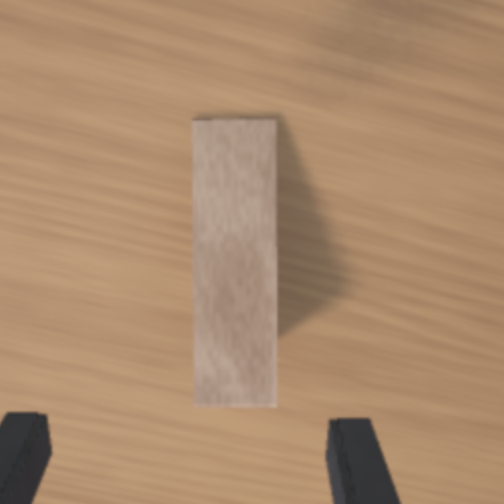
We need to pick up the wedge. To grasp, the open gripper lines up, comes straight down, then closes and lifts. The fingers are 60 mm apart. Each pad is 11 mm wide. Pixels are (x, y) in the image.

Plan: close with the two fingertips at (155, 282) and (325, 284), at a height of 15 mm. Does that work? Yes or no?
Yes
